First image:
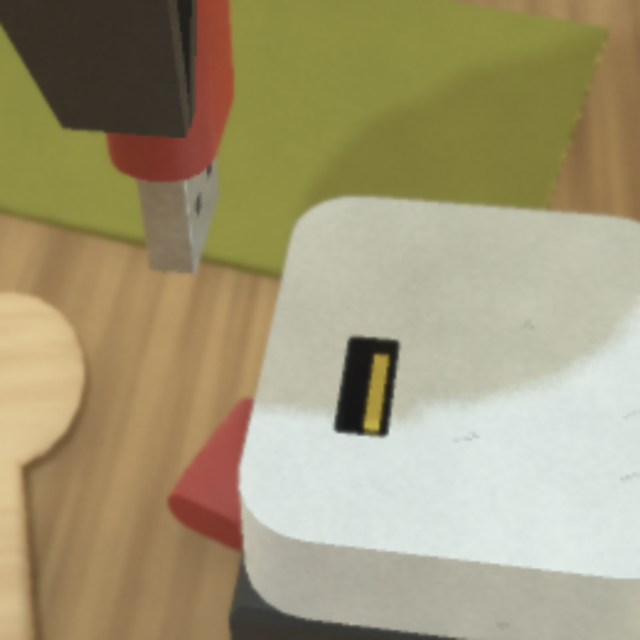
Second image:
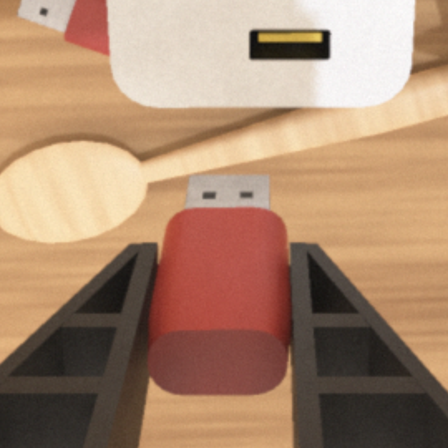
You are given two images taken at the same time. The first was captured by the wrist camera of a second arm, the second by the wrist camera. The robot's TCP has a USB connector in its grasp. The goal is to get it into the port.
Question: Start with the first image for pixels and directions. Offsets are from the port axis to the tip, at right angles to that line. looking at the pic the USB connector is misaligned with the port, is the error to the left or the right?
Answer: to the left
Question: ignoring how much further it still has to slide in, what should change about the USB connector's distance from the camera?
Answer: make it closer
